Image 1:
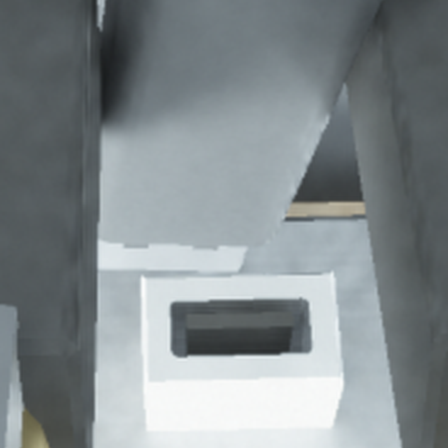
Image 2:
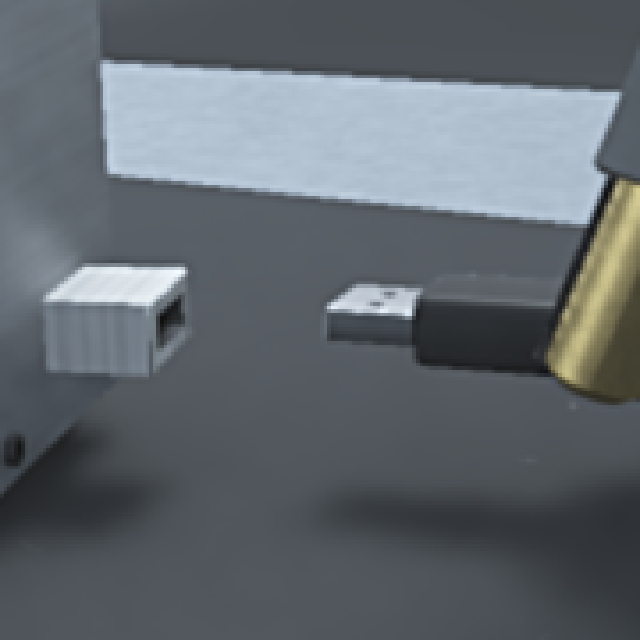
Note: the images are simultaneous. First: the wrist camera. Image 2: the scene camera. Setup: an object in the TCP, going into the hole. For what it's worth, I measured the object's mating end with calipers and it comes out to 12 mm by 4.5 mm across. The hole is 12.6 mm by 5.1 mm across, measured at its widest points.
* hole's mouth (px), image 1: [240, 327]
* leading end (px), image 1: [162, 243]
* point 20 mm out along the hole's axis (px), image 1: [247, 247]
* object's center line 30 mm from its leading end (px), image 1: [213, 70]
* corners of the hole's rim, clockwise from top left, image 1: [169, 301], [308, 297], [313, 354], [171, 357]
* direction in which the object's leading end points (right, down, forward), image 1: [-0.09, 0.56, 0.82]
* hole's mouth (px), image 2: [170, 321]
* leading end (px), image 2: [340, 312]
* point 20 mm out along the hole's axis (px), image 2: [317, 326]
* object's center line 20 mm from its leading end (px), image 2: [491, 323]
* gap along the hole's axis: 21.5 mm
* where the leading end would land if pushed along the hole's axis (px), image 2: [184, 307]
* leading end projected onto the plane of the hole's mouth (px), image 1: [166, 329]
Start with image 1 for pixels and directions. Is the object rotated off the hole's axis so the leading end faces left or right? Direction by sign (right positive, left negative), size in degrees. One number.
-6.9
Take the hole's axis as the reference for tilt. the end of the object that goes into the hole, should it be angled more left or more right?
right
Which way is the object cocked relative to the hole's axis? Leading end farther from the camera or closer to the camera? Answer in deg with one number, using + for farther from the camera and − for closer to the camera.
-0.7
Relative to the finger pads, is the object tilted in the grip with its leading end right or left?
left
